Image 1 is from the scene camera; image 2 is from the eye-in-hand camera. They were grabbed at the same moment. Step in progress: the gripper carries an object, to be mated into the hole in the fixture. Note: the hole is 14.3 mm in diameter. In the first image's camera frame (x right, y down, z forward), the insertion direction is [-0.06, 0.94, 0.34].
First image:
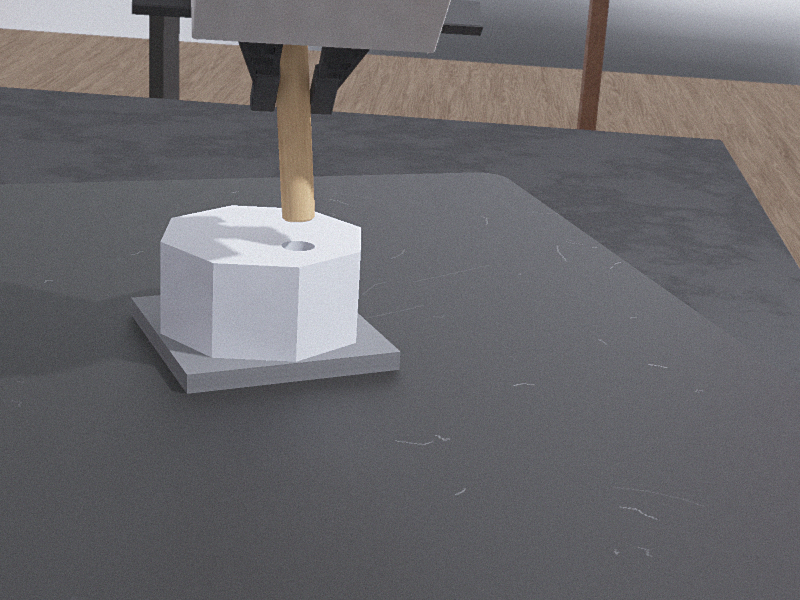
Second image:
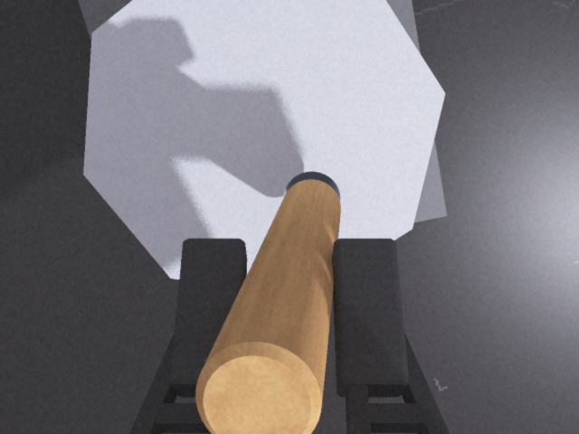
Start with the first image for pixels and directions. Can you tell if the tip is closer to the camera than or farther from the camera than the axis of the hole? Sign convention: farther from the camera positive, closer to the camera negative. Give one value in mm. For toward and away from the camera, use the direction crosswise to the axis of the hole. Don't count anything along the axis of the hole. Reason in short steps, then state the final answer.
The first image: tip at [298, 219], hole at [298, 245]
The second image: tip at [311, 207], hole at [311, 198]
Let g be the gap along the axis, d the offset away from the first image's camera, and s the offset to the right in the first image
s ≈ -0.3 mm
In the first image it looks 11.1 mm out along the axis: 0.95 g + 0.3 d = 11.1
In the second image it looks 2.0 mm out along the axis: 0.31 g - 0.94 d + 0.13 s = 2.0
Solving: g = 11.2 mm, d = 1.5 mm
Answer: 1.5
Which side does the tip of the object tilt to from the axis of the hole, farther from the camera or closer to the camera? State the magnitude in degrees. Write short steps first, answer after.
If it were straight, the object would be seen about 73° from end-on
It's seen about 78° from end-on
Its rear end leans 78 - 73 = 5° farther from the camera, so its tip points closer to the camera
Answer: closer, 5°
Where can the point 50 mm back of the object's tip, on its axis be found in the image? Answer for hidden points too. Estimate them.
[293, 100]
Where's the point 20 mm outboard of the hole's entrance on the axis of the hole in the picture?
[299, 200]
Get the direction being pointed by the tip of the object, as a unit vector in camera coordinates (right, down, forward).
[0.02, 0.96, 0.27]
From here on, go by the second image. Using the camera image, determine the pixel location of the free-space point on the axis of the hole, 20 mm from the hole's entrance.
[312, 226]
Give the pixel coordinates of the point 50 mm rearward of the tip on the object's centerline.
[290, 282]
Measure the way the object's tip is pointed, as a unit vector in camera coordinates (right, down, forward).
[0.10, -0.26, 0.96]
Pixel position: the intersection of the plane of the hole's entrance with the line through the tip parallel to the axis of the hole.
[311, 193]
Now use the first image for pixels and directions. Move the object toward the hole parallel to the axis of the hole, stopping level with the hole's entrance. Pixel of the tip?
[297, 244]
